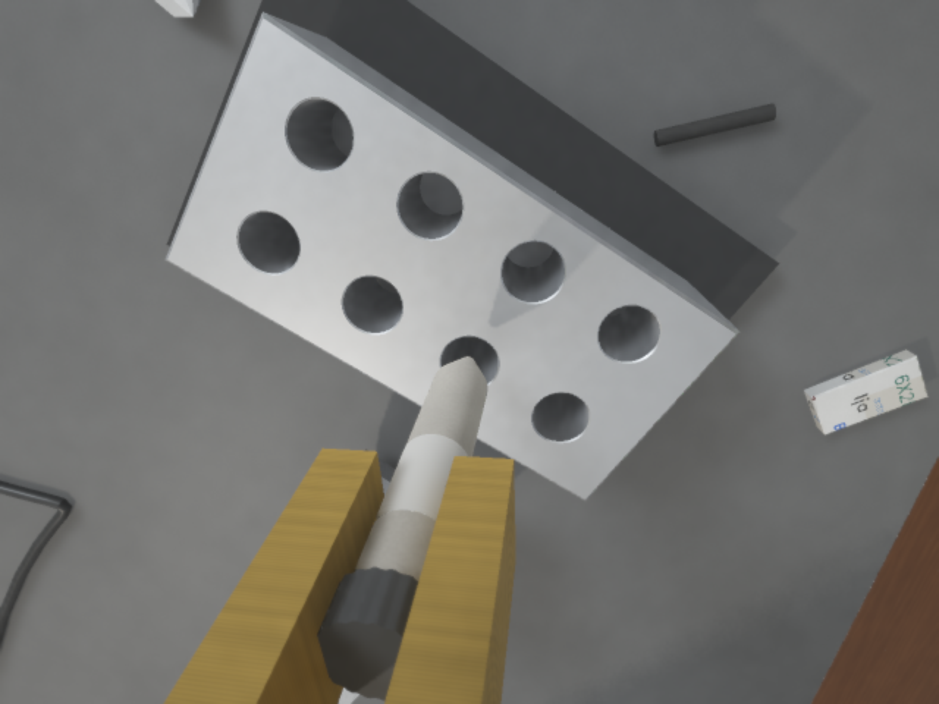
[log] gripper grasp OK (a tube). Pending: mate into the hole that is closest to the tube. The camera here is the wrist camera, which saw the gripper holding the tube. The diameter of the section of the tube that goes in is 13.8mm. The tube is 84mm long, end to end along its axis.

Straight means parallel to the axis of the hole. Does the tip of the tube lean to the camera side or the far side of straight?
It leans to the camera side, by 6°.
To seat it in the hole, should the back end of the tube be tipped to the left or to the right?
right
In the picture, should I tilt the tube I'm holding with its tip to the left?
Yes
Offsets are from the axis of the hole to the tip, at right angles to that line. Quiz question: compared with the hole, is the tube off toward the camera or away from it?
Toward it
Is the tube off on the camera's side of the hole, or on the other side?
the camera's side
